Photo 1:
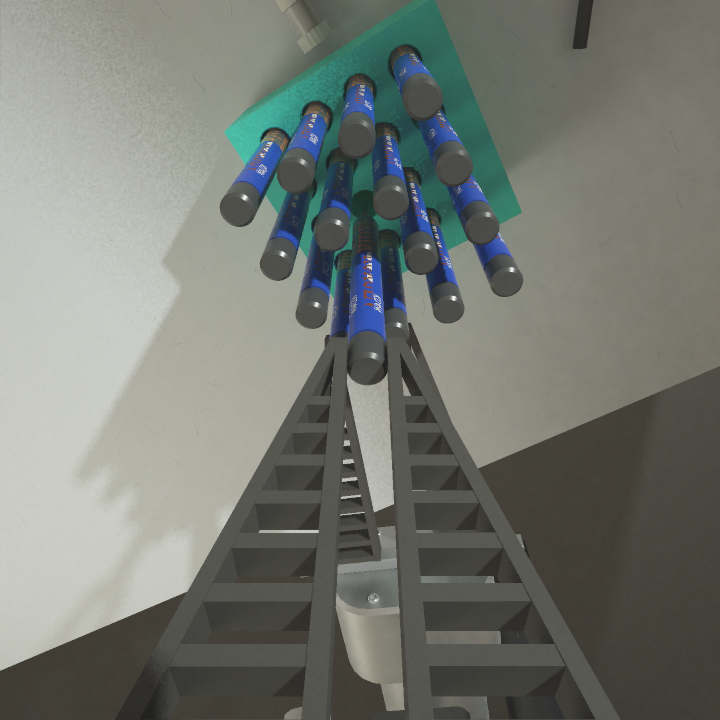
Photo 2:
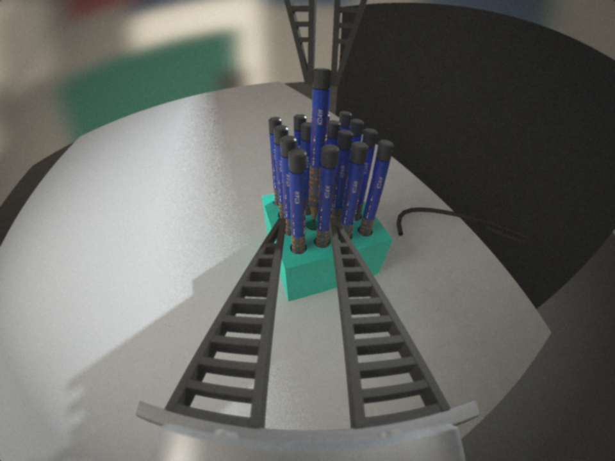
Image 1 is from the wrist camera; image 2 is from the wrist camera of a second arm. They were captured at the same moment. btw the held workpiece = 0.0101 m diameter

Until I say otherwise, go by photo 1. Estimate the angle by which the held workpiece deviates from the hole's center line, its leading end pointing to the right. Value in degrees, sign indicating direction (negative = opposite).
0
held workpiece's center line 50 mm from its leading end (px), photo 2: (316, 171)

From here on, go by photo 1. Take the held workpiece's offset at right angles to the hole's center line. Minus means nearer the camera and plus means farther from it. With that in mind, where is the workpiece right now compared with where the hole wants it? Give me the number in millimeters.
+1.2 mm

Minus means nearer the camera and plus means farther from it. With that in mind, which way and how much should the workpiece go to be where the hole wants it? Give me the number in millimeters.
-1.2 mm
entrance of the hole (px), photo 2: (313, 224)
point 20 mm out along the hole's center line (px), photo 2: (314, 206)
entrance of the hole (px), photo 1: (365, 205)
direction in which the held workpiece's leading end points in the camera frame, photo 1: [-0.01, -0.56, 0.83]
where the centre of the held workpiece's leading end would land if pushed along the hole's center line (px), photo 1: (365, 207)
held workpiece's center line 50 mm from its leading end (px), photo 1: (365, 257)
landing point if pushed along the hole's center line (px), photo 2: (313, 225)

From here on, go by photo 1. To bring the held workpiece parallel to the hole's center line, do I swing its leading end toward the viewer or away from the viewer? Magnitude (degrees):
0°
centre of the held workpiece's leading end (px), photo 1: (365, 210)
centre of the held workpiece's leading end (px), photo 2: (313, 222)
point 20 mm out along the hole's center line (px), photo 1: (365, 221)

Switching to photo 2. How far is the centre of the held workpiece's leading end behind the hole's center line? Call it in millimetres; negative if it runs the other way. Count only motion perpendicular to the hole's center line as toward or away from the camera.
-1.2

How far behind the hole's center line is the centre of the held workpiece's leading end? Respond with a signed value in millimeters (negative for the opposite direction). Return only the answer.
-1.2
